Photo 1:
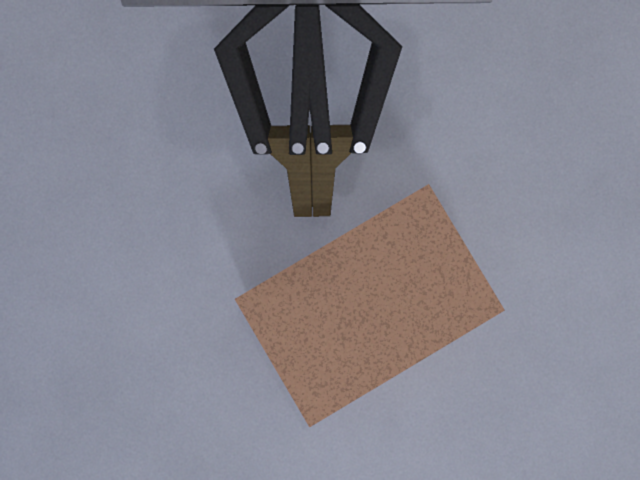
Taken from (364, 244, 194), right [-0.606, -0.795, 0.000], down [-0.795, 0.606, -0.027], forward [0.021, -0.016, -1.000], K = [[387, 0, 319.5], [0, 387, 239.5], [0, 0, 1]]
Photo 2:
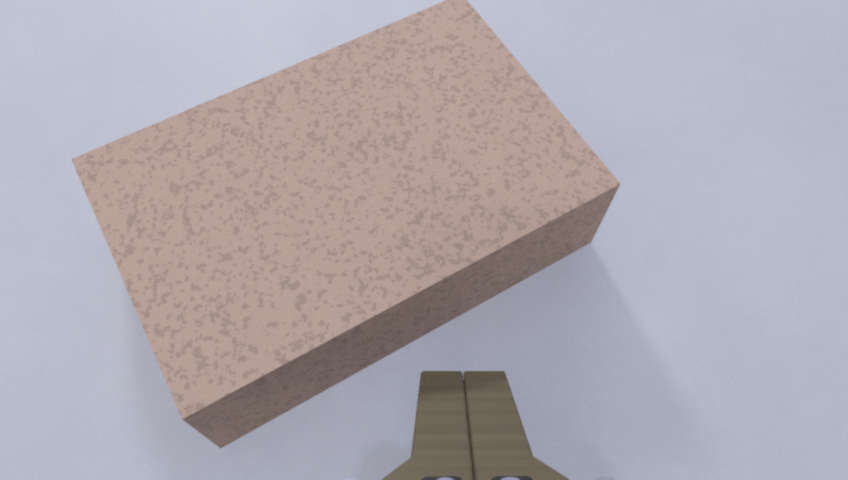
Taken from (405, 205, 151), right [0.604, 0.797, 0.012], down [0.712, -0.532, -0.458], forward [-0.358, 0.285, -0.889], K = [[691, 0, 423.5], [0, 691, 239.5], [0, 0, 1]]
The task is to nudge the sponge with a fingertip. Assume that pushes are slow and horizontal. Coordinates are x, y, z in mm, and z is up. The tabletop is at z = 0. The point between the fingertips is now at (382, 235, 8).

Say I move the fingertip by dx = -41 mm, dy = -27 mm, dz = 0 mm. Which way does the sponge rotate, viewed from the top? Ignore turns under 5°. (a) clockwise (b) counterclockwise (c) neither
a

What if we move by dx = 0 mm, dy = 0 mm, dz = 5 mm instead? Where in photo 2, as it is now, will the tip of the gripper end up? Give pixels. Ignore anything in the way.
(463, 394)
